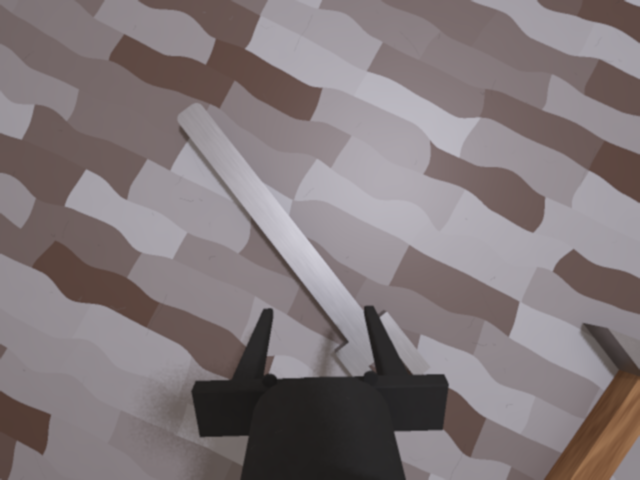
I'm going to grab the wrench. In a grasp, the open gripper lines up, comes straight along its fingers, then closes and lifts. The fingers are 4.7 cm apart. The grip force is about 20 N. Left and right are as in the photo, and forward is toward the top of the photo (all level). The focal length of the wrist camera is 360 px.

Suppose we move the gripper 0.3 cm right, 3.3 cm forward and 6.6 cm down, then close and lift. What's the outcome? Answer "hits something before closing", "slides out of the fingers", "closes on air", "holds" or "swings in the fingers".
hits something before closing
